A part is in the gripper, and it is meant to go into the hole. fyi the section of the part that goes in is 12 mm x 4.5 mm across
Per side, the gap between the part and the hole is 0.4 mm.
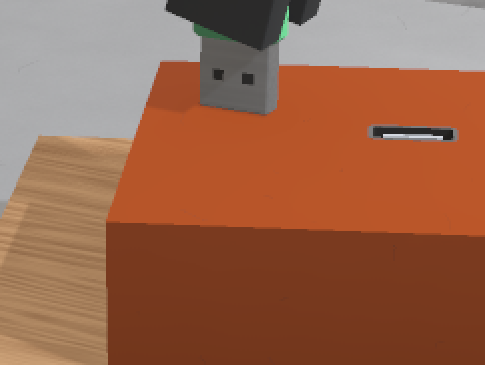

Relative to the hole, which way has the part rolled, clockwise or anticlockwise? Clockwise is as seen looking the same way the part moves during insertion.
clockwise
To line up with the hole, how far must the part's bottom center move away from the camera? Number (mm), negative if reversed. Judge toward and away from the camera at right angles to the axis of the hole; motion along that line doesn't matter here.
-10.0
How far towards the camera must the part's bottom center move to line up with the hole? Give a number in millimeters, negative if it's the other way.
+10.0
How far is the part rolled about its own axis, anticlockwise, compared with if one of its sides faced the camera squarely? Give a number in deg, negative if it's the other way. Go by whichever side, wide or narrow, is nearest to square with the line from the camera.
-24
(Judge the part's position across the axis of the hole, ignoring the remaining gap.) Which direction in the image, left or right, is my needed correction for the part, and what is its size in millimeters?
Right, 28.2 mm
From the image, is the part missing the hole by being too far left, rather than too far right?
Yes
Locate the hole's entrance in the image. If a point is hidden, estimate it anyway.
(412, 133)
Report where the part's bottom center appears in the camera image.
(238, 107)
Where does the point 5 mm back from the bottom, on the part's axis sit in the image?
(239, 77)
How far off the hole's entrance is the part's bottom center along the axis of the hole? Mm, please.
0.2 mm
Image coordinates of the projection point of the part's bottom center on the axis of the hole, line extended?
(412, 132)
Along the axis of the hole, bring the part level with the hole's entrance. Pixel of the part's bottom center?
(238, 108)
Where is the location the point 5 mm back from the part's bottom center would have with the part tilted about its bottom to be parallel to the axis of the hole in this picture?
(238, 78)
